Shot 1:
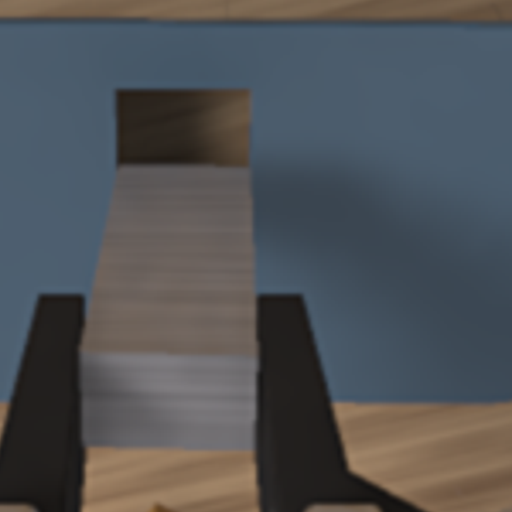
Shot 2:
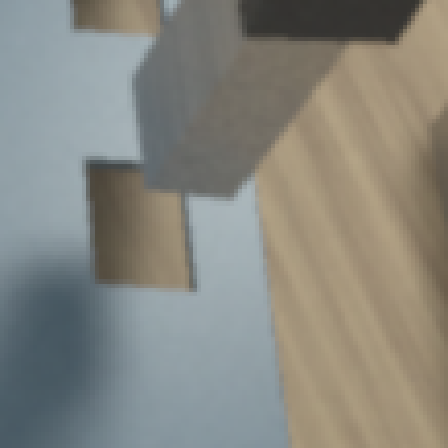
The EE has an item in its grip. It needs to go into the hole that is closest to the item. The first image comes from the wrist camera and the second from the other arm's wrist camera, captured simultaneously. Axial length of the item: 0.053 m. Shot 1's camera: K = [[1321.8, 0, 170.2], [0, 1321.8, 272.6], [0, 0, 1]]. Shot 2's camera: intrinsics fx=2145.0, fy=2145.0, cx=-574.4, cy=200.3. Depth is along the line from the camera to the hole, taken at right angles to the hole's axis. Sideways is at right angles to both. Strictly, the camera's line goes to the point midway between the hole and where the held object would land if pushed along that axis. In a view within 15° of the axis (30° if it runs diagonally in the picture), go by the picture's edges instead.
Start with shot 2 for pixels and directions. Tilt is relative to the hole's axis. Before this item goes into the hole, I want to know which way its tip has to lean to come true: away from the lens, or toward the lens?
Away from the lens
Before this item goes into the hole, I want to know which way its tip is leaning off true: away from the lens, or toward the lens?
Toward the lens
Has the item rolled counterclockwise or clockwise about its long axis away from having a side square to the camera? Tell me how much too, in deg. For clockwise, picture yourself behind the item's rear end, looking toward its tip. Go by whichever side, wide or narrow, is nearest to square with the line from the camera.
counterclockwise, 32°
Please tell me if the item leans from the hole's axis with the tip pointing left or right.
left
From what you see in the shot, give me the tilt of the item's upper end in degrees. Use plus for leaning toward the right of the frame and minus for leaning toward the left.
3°
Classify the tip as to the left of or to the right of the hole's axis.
left
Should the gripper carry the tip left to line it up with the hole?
no
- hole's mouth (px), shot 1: (183, 131)
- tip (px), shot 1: (184, 204)
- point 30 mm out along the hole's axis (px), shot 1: (185, 224)
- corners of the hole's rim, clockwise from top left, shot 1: (114, 88), (252, 89), (249, 173), (116, 173)
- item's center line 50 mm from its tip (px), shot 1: (169, 388)
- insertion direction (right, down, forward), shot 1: [0.00, -0.51, 0.86]
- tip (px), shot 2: (180, 138)
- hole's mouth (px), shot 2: (139, 223)
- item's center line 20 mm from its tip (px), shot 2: (241, 49)
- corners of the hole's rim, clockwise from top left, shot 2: (83, 157), (183, 165), (197, 291), (94, 283)
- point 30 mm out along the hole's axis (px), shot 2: (206, 107)
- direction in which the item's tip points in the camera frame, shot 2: [-0.09, 0.54, 0.83]
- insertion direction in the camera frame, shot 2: [-0.01, 0.51, 0.86]
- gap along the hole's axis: 0.0223 m
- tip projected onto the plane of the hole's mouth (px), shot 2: (132, 222)
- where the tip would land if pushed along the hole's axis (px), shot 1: (182, 137)
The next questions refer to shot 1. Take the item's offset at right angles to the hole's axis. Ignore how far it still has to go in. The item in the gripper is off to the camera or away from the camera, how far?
Away from the camera, 1.0 mm.
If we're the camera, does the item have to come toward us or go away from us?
toward us
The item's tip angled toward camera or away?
away
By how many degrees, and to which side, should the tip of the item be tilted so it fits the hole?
2° to the left
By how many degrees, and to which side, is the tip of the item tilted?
2° to the right
